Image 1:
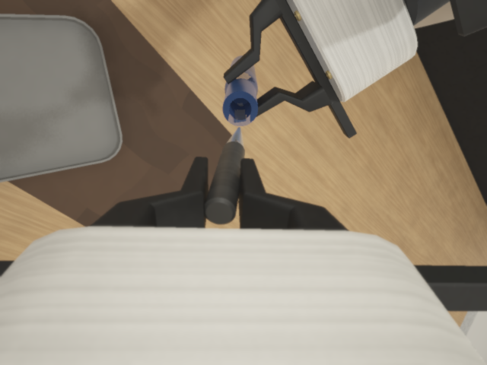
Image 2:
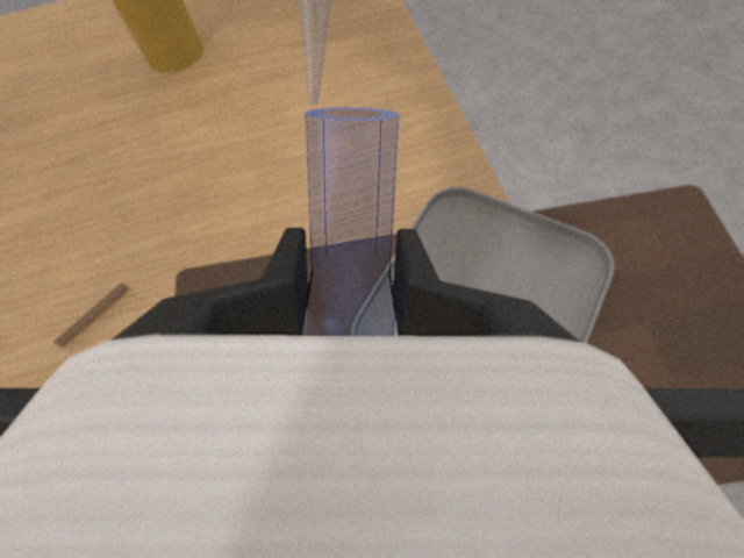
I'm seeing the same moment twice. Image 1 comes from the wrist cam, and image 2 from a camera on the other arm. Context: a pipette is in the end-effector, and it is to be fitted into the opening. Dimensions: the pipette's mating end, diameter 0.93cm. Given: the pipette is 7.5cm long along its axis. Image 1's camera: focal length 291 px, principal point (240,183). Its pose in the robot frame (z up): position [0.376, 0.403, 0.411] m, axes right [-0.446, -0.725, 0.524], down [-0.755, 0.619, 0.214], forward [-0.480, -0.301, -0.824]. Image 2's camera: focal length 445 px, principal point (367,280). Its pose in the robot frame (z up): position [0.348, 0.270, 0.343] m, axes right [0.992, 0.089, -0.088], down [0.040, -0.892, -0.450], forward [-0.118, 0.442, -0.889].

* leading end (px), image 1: (239,128)
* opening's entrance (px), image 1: (240,109)
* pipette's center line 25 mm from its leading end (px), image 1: (234,147)
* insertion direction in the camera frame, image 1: [0.01, -0.50, 0.87]
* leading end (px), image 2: (313,103)
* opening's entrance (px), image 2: (352,113)
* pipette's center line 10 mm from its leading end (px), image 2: (314,47)
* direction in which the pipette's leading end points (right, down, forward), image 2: [-0.06, 0.90, 0.43]
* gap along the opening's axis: 1 mm
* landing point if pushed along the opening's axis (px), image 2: (313,108)
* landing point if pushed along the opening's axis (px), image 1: (239,128)
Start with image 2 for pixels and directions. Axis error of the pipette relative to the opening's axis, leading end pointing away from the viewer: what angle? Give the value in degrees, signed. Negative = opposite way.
-3
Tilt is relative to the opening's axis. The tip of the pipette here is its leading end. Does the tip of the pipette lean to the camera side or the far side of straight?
It leans to the camera side, by 3°.
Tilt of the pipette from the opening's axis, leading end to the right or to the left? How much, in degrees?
2 degrees left
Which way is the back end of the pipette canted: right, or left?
It's canted right.
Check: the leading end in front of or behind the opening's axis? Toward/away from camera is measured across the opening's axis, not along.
behind
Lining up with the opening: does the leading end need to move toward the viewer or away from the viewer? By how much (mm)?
6 mm toward
